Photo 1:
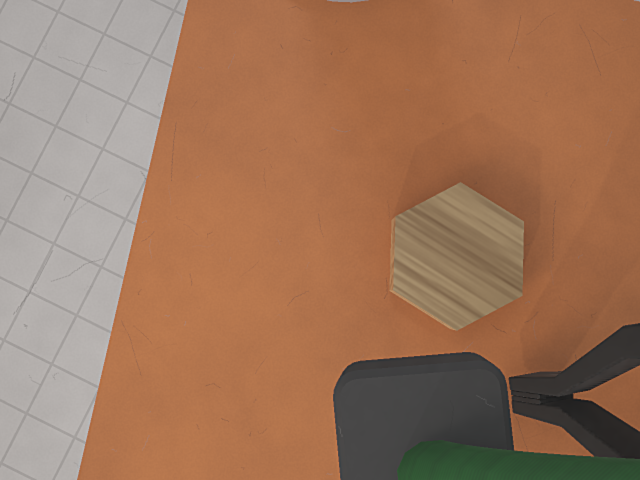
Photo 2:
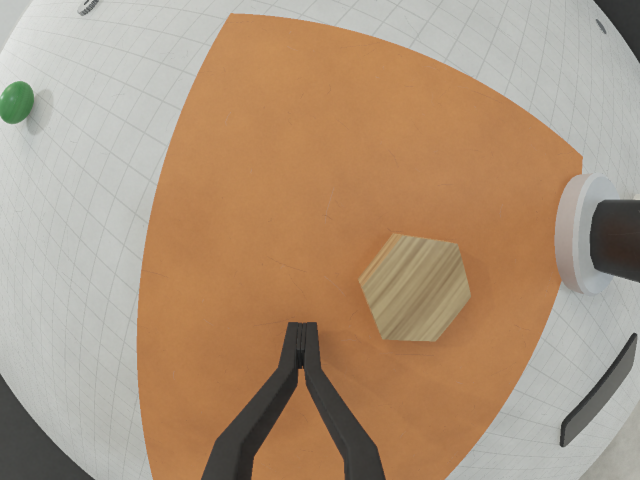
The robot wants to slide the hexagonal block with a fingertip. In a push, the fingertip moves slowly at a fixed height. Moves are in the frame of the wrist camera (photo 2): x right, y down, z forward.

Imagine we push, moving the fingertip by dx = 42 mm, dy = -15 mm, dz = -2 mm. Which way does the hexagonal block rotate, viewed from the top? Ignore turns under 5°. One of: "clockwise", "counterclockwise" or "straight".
straight
